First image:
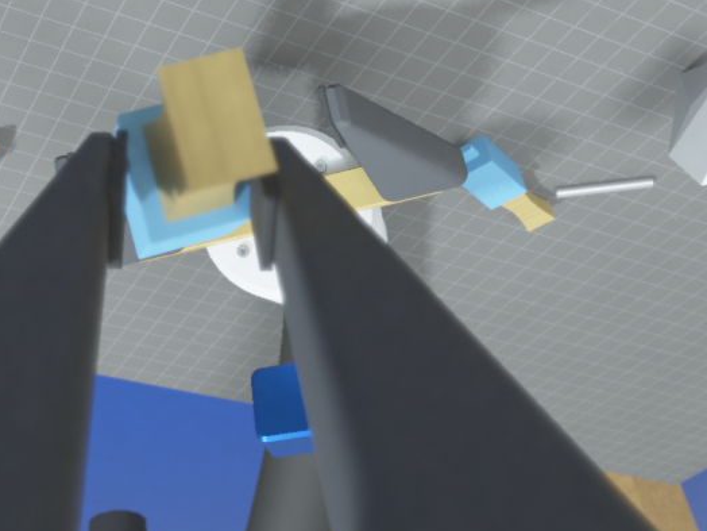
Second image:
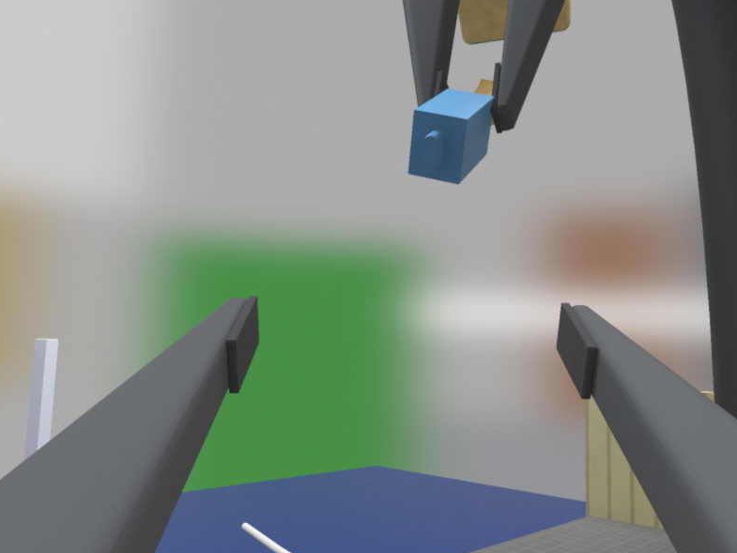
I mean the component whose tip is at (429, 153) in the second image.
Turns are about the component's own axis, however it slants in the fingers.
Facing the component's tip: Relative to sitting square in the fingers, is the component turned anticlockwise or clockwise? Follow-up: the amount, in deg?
clockwise, 16°

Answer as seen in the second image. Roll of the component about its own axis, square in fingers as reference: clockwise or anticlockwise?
clockwise

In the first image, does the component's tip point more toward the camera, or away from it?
away

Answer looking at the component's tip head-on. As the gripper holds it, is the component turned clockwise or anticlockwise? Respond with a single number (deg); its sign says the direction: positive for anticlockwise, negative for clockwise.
-16

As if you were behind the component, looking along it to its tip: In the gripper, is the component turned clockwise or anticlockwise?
anticlockwise

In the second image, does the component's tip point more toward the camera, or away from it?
toward
